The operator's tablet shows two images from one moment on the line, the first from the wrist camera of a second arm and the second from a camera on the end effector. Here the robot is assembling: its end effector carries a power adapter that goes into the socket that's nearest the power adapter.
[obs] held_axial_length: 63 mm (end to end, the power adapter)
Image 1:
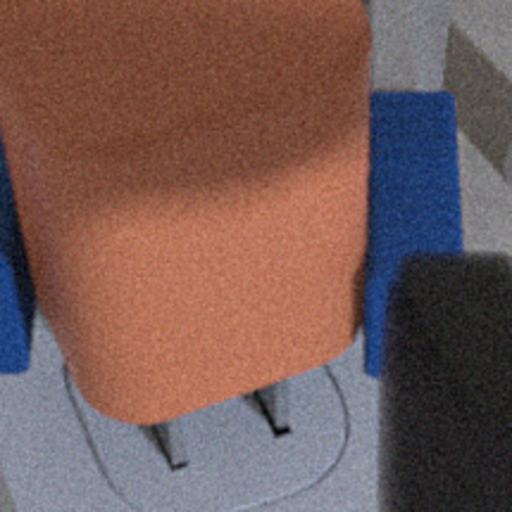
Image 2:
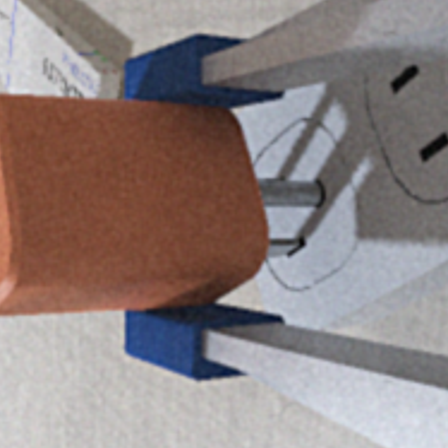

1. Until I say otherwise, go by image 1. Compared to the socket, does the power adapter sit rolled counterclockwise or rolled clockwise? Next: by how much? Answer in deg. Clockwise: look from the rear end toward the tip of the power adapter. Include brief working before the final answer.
Across its tip, its midline runs from (147, 410) to (261, 369)
Matched to the socket, that would run from (147, 410) to (261, 369)
So it's rolled about 0°
Final answer: 0 deg
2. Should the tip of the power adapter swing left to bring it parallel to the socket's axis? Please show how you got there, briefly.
Tip at (204, 390)
50 mm back along its center line: (177, 106)
If it were straight, that would be at (223, 107)
The difference has a component of 45.9 px left
At about 10.61 px/mm, that's 45.9 / 10.61 = 4.3 mm
Its rear end leans asin(4.3 / 50) = 5° that way, so its tip points right
Final answer: Yes
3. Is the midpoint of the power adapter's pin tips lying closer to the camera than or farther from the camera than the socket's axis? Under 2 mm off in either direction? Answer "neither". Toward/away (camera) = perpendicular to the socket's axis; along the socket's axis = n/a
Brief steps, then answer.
Image 1: tip at (204, 390), socket at (204, 391)
Image 2: tip at (297, 206), socket at (299, 206)
Let g be the gap along the axis, d the offset away from image 1's camera, and s the offset to the right in image 1
s ≈ 0.0 mm
In image 1 it looks 0.2 mm out along the axis: 0.53 g + 0.85 d = 0.2
In image 2 it looks 0.5 mm out along the axis: 0.78 g - 0.63 d + 0.05 s = 0.5
Solving: g = 0.6 mm, d = -0.1 mm
Final answer: neither
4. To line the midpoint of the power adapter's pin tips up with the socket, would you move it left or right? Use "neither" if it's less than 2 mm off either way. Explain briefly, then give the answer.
Tip at (204, 390), socket at (204, 391)
Gap along the axis ≈ 0.5 mm
Pushed straight in, it lands at (204, 392)
Its miss has a component of 0.4 px right
Scale that way ≈ 8.62 px/mm
Offset = 0.4 / 8.62 = 0.0 mm
Final answer: neither
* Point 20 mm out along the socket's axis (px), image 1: (210, 293)
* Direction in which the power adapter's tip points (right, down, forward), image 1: [0.12, 0.61, 0.78]
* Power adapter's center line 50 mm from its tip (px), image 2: (57, 207)
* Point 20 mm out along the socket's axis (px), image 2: (214, 216)
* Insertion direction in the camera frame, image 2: [0.93, -0.09, 0.35]
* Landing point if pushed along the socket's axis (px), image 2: (299, 206)
